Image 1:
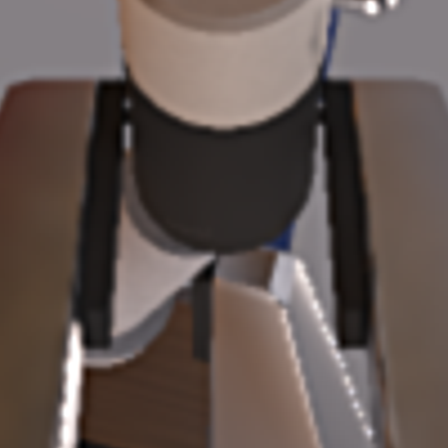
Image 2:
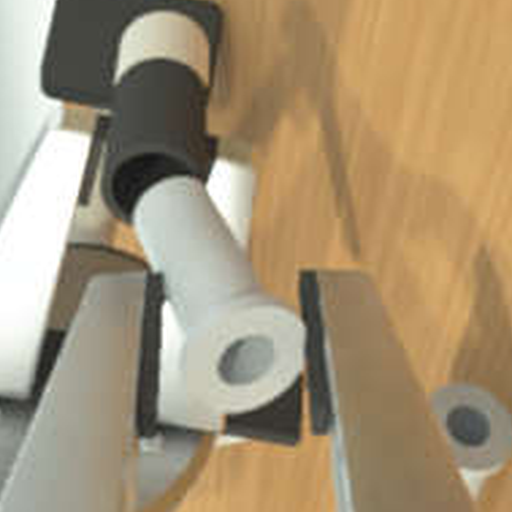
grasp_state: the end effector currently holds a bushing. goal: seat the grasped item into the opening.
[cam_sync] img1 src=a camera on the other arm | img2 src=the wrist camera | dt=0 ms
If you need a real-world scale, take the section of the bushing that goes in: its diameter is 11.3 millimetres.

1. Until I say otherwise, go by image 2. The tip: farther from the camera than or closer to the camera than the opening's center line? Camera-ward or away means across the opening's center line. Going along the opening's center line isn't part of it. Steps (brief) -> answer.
Tip at (173, 212), opening at (153, 187)
Gap along the axis ≈ 4.3 mm
Pushed straight in, it lands at (175, 193)
Its miss has a component of 4.0 px farther from the camera
Scale that way ≈ 5.98 px/mm
Offset = 4.0 / 5.98 = 0.7 mm
Final answer: Farther
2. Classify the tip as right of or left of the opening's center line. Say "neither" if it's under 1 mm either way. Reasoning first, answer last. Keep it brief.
Tip at (173, 212), opening at (153, 187)
Gap along the axis ≈ 4.3 mm
Pushed straight in, it lands at (175, 193)
Its miss has a component of 22.3 px right
Scale that way ≈ 7.24 px/mm
Offset = 22.3 / 7.24 = 3.1 mm
Final answer: Right
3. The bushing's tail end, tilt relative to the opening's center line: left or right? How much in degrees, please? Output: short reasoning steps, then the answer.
Tip at (173, 212)
20 mm back along its center line: (222, 310)
If it were straight, that would be at (168, 317)
The difference has a component of 54.0 px right
At about 8.32 px/mm, that's 54.0 / 8.32 = 6.5 mm
Its tail end leans asin(6.5 / 20) = 19° that way, so its tip points left
Final answer: 19° right
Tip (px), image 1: (185, 187)
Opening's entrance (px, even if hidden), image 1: (223, 164)
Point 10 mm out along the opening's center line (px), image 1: (223, 211)
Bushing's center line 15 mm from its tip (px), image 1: (134, 238)
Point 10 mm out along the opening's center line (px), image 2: (149, 234)
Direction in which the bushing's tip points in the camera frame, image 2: [-0.33, -0.39, 0.86]
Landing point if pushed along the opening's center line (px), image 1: (184, 166)
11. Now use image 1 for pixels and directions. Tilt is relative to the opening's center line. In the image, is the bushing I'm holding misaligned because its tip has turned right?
Yes
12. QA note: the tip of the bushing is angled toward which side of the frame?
Right
